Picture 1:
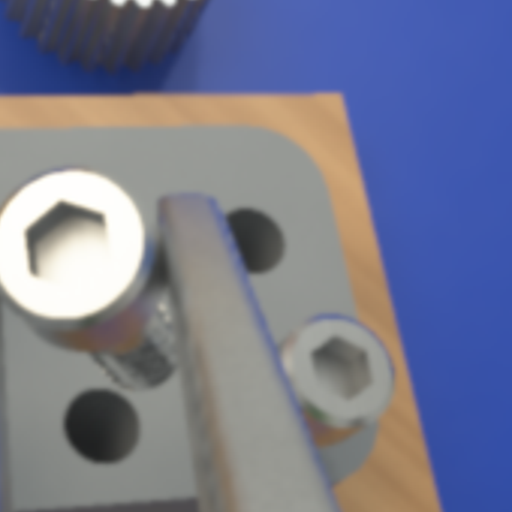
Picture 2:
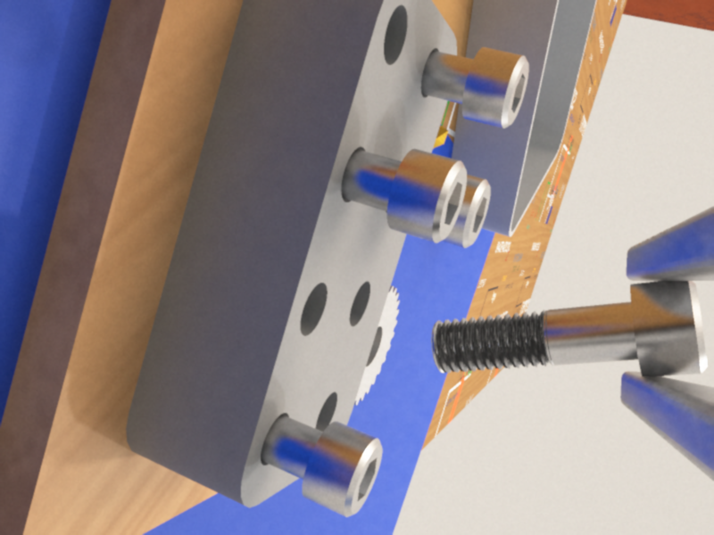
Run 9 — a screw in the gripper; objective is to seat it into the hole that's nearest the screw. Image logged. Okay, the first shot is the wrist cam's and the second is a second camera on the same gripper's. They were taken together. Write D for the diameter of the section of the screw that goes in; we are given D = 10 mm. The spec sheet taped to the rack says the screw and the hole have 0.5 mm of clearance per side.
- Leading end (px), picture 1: (140, 352)
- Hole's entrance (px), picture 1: (102, 425)
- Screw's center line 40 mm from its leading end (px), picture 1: (76, 257)
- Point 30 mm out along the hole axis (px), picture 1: (163, 352)
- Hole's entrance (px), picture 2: (314, 309)
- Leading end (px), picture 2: (439, 346)
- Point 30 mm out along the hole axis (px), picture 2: (460, 362)
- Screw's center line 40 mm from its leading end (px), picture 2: (673, 327)
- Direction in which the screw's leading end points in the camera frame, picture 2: [-0.91, 0.12, 0.39]
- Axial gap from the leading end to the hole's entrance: 25.2 mm
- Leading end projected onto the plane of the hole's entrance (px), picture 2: (319, 303)
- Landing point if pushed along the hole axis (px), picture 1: (92, 413)

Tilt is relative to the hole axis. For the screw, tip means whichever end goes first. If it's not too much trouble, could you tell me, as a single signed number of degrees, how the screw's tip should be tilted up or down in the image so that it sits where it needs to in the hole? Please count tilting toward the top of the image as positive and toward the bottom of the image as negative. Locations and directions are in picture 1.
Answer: -7°

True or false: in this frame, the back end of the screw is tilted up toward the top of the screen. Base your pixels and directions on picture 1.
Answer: False

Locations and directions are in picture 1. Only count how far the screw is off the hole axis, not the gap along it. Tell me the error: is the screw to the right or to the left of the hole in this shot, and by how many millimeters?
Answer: To the left, 1.3 millimeters

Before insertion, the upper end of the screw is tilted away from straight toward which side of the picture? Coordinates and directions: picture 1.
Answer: Left

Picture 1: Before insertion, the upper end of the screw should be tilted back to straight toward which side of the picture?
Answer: Right

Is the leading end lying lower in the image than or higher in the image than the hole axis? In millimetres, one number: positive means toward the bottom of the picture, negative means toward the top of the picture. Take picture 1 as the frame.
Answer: -1.7

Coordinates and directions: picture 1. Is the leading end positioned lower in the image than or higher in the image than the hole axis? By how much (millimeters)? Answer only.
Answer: Higher, 1.7 mm

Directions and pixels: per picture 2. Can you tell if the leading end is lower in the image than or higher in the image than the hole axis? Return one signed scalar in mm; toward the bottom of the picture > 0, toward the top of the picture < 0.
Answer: -1.4

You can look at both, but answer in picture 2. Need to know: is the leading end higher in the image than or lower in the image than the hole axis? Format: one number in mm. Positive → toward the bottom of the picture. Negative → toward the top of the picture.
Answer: -1.4
